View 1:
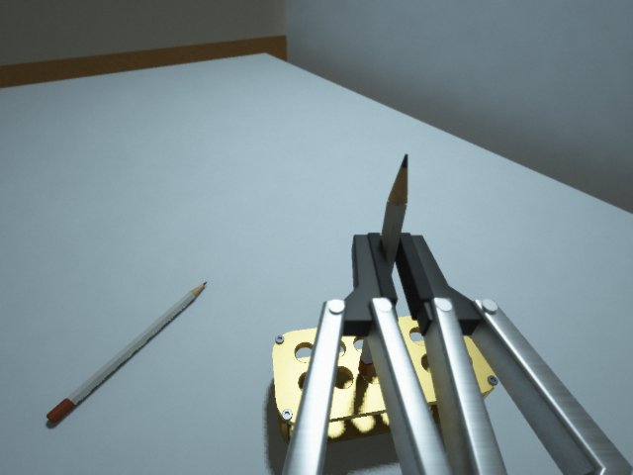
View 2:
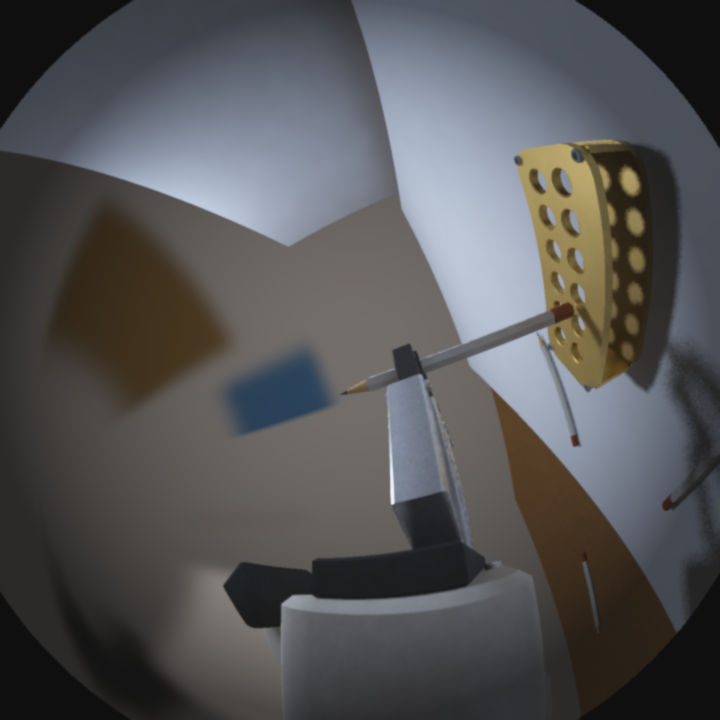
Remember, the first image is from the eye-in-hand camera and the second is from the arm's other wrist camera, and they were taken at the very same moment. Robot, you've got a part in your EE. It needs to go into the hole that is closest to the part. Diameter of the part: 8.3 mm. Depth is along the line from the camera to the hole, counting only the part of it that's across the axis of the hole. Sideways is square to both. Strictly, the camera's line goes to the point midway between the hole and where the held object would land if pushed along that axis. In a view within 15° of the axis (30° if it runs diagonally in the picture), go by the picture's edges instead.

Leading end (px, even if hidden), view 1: (364, 370)
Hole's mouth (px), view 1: (372, 372)
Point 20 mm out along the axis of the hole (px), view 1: (378, 356)
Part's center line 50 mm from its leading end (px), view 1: (374, 317)
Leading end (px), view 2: (571, 308)
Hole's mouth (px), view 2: (577, 296)
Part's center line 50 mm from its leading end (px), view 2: (492, 340)
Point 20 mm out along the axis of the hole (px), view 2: (550, 307)
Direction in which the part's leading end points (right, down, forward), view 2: [0.88, -0.34, -0.33]
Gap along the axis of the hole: 5.4 mm
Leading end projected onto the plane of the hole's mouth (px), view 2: (578, 305)
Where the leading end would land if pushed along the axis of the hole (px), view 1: (363, 374)
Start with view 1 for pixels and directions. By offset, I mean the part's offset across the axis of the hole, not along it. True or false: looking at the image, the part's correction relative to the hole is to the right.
True
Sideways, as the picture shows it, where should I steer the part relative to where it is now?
Further right
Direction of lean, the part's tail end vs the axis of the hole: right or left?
Left
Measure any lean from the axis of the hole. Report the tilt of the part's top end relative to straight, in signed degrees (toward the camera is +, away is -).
-2°
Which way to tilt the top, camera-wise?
Toward the camera.
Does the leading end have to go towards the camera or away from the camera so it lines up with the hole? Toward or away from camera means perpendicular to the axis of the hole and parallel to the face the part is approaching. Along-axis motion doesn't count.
Away
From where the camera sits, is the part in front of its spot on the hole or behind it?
in front
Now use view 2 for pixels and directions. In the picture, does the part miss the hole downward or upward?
It misses downward in the picture.
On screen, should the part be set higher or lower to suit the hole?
higher
